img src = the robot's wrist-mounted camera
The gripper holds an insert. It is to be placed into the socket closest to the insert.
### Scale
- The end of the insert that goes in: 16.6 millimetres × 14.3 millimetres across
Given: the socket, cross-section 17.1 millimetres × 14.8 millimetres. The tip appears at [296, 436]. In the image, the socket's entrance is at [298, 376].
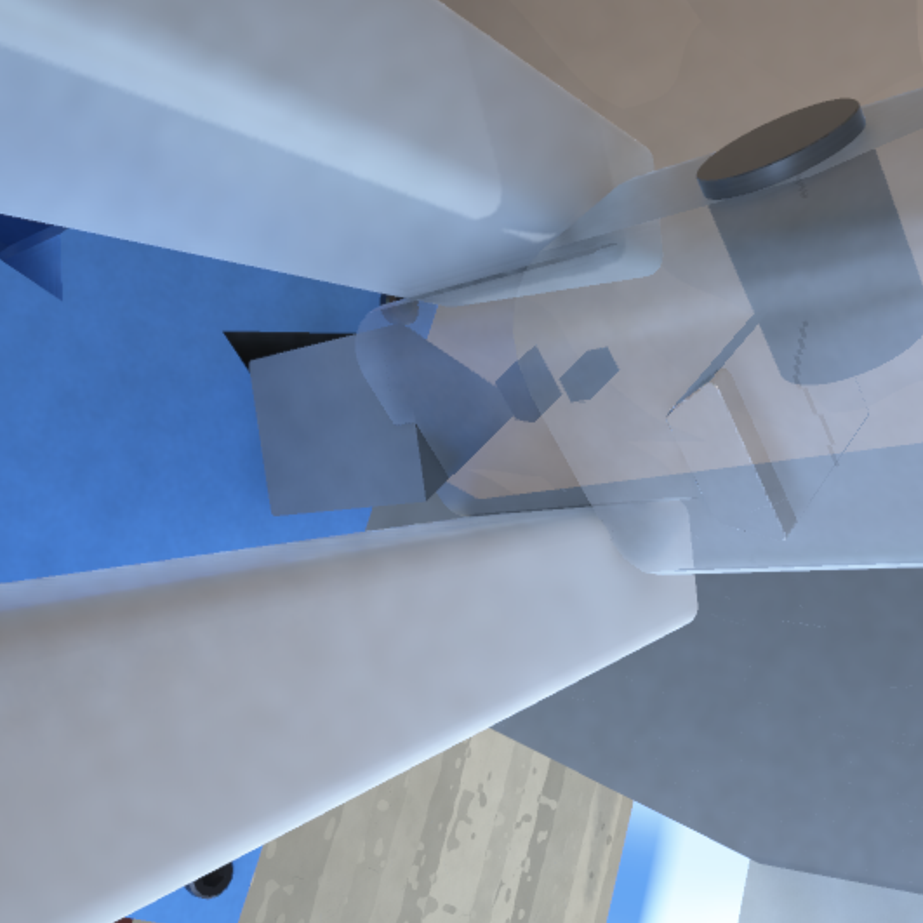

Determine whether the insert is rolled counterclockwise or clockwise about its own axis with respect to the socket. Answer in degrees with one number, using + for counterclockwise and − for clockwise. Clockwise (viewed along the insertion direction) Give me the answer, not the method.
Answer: -29

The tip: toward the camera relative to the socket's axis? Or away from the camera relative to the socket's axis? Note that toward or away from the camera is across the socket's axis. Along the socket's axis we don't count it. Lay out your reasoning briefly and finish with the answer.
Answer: Tip at [296, 436], socket at [298, 376]
Gap along the axis ≈ 0.5 mm
Pushed straight in, it lands at [294, 437]
Its miss has a component of 19.0 px toward the camera
Scale that way ≈ 7.75 px/mm
Offset = 19.0 / 7.75 = 2.5 mm
=> toward

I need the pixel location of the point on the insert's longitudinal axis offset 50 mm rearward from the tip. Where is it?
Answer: [645, 377]

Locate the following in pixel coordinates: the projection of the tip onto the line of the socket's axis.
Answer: [301, 376]

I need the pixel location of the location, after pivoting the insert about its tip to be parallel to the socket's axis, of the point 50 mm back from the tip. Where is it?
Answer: [645, 377]
